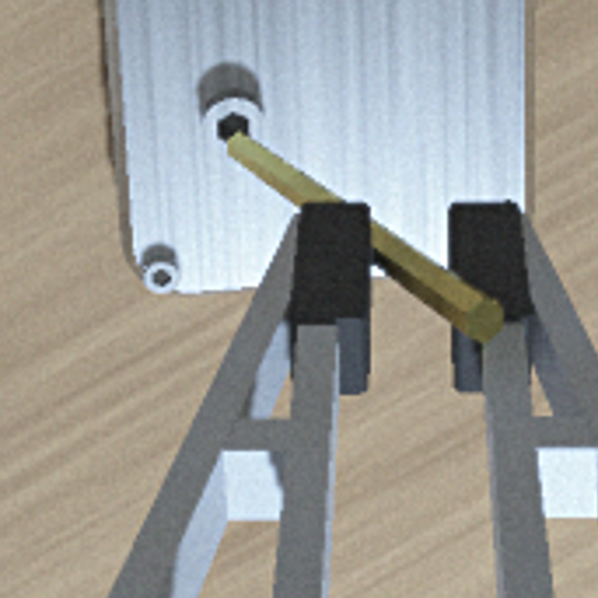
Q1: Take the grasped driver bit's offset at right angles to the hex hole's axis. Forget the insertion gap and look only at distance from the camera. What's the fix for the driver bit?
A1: Move it away from the camera.
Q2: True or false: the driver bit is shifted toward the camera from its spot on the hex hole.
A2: True
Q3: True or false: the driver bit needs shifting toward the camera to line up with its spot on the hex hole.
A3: False
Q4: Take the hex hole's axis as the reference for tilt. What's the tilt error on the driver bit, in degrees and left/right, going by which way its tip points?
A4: 14° left
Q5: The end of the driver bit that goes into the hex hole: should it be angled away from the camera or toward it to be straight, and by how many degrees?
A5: Toward the camera, 16°
